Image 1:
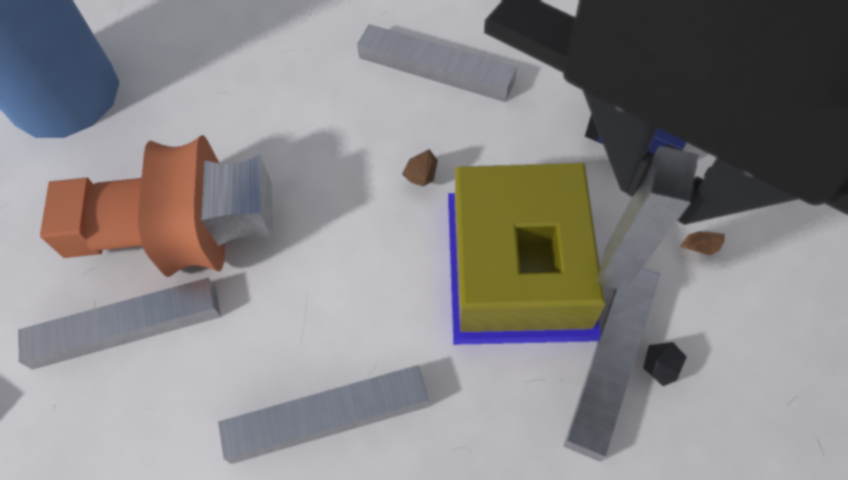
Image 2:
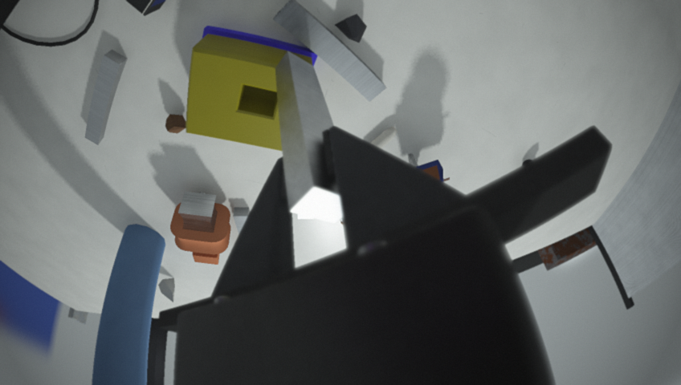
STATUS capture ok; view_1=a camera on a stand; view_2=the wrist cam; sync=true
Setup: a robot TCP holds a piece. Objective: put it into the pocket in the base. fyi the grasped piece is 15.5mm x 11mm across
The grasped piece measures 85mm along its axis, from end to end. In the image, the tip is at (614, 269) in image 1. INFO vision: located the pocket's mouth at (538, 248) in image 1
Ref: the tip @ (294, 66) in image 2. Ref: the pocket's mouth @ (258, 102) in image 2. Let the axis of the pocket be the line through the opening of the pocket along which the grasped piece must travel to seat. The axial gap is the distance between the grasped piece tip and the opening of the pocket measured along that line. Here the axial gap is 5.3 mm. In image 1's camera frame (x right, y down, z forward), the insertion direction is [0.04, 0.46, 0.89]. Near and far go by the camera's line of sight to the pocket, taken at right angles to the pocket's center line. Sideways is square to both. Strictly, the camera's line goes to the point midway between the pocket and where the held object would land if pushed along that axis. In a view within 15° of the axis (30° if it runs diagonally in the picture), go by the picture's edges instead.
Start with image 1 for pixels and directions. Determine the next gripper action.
Swing the piece's rear end 7° away from the camera, pivoting on its tip. Twist it 18° counterclockwise, as seen from its rear end. Move the piece 30.6 mm left. Then slide it straight in.
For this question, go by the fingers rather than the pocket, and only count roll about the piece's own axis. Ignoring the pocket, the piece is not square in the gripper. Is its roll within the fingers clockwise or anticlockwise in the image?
Anticlockwise
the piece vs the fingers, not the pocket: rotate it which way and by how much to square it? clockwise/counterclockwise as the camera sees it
clockwise, 19°
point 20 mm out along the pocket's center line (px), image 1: (544, 224)
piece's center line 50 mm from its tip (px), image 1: (645, 220)
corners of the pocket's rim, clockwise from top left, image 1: (516, 225), (556, 224), (562, 271), (520, 272)
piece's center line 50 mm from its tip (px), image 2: (307, 126)
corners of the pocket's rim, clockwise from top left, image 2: (242, 85), (280, 93), (272, 118), (237, 110)
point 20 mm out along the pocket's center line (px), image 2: (253, 121)
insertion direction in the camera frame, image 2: [-0.12, -0.73, 0.67]
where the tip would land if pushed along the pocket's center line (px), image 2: (294, 63)
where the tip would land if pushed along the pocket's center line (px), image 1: (611, 275)
